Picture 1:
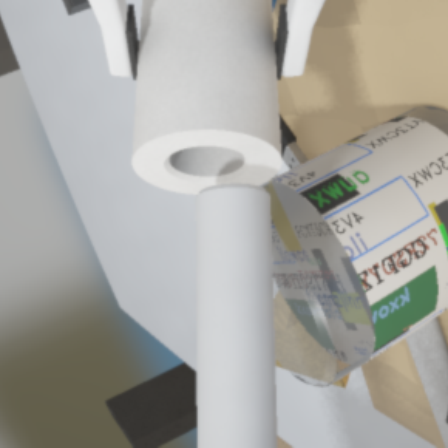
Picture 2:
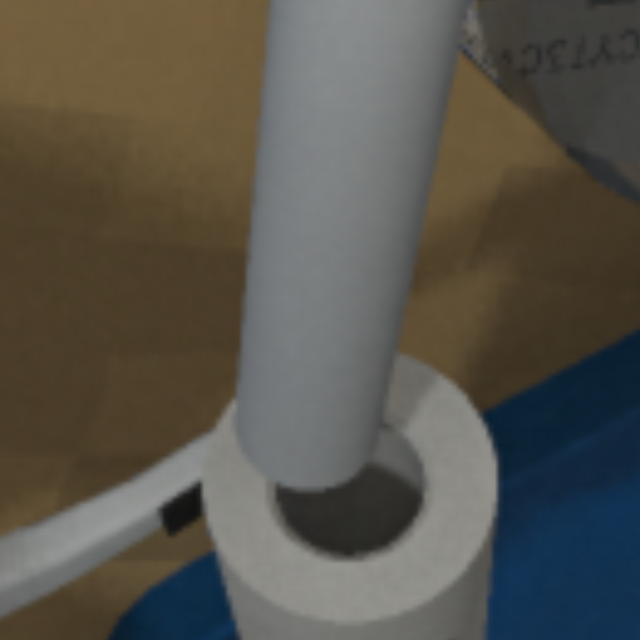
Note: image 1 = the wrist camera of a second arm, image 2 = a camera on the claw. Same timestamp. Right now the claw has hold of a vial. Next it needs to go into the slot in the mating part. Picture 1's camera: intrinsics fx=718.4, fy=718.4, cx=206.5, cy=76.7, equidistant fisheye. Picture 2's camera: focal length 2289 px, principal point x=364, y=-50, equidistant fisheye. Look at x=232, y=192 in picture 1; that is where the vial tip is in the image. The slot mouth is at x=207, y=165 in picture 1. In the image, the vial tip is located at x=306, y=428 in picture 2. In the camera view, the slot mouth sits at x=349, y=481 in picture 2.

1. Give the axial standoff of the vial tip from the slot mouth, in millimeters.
6.4 mm
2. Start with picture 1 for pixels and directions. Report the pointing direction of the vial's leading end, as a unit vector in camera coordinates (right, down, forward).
[-0.01, -0.91, 0.42]
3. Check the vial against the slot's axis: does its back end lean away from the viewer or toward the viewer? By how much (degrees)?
away, 8 degrees
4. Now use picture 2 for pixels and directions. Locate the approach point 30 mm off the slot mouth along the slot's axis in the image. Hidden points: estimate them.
x=339, y=366
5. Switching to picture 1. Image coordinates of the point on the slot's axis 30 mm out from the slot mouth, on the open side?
x=206, y=315
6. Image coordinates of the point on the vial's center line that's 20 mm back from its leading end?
x=235, y=297
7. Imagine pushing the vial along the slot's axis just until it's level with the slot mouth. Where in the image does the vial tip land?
x=232, y=162
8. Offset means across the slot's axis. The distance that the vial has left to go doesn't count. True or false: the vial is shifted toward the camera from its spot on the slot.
True
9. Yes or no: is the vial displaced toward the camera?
Yes
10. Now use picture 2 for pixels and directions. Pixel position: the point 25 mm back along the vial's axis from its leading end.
x=324, y=304
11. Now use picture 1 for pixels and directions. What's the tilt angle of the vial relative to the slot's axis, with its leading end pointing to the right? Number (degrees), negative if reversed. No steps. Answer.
0
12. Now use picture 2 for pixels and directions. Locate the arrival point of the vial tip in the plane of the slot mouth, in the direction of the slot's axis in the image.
x=309, y=451
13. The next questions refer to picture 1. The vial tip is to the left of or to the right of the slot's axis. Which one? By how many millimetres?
right, 4.9 mm
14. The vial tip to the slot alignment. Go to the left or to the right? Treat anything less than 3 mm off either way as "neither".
left
